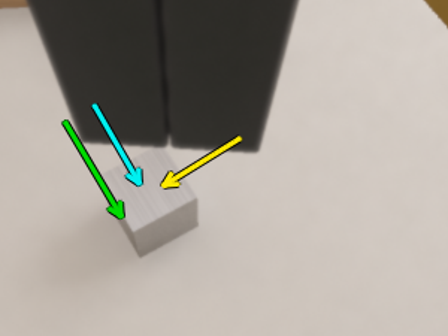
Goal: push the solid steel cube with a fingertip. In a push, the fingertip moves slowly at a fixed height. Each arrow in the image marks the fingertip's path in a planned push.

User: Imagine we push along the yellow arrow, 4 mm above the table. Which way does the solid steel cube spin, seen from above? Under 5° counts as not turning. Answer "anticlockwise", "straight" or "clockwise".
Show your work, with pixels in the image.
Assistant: The push goes from [239, 138] to [164, 185].
In the image, it goes mostly left.
The center of mass is at [150, 201]. Projected to the push's height, it's at [152, 211].
The push's line passes above the center of mass.
Pushing left, above the center of mass, turns it counterclockwise.
Answer: anticlockwise
